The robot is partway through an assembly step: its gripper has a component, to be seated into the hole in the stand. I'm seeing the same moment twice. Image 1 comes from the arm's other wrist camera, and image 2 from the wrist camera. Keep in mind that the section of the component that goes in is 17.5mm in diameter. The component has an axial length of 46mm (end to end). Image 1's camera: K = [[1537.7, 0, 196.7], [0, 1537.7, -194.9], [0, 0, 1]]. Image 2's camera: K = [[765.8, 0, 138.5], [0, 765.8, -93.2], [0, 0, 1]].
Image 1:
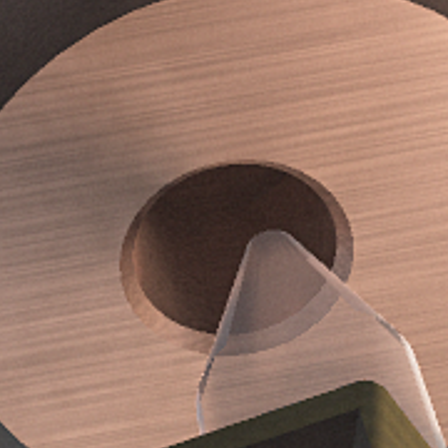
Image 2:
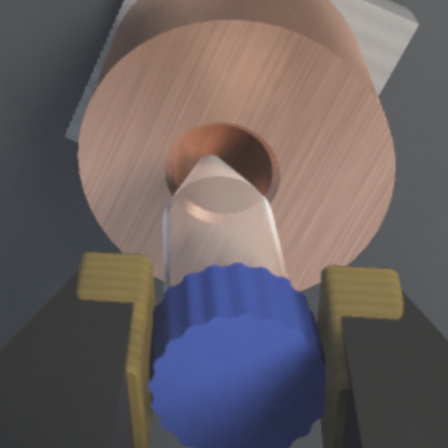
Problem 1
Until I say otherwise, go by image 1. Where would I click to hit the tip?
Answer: (270, 249)
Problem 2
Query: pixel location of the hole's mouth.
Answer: (237, 260)
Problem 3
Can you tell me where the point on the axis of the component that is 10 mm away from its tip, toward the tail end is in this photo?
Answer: (293, 336)
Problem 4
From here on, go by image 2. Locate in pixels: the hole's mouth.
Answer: (222, 174)
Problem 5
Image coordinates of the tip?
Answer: (210, 165)
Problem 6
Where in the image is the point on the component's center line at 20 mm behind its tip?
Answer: (220, 242)
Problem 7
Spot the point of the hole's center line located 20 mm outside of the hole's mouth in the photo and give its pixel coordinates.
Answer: (220, 246)
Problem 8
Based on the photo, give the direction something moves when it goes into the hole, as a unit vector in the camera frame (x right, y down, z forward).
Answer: [0.12, -0.24, 0.96]
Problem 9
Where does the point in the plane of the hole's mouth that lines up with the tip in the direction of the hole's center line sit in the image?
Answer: (210, 153)
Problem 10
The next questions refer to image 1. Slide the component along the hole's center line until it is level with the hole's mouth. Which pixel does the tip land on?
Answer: (264, 222)
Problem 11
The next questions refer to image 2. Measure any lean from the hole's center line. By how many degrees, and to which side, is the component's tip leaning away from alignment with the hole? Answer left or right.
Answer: 6 degrees, left
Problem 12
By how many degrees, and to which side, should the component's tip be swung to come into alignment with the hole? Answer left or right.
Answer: 6 degrees, right
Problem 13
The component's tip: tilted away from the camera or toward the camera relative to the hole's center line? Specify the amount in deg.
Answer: toward, 1 degree
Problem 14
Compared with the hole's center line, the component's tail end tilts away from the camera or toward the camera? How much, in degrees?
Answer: away, 1 degree
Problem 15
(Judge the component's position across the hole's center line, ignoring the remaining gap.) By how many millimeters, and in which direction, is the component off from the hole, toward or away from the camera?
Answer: 4.0 mm toward the camera
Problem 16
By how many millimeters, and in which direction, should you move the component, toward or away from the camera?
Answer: 4.0 mm away from the camera
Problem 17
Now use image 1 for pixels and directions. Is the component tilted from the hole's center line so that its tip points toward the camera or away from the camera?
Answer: toward
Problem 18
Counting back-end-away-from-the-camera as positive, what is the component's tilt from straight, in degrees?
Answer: 6 degrees
